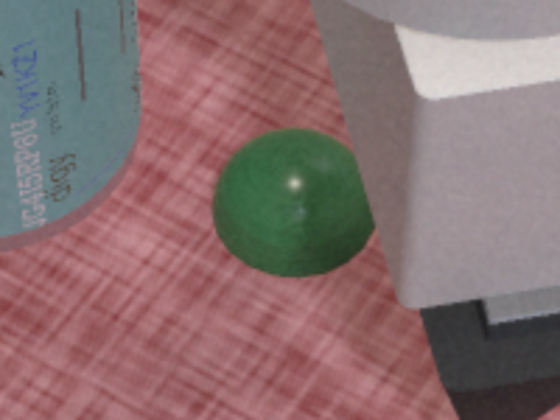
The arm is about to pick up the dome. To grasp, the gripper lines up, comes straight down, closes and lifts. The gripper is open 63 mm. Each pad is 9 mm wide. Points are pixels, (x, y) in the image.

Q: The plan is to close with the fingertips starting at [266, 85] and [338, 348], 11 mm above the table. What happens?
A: It slips out of the fingers as they lift.
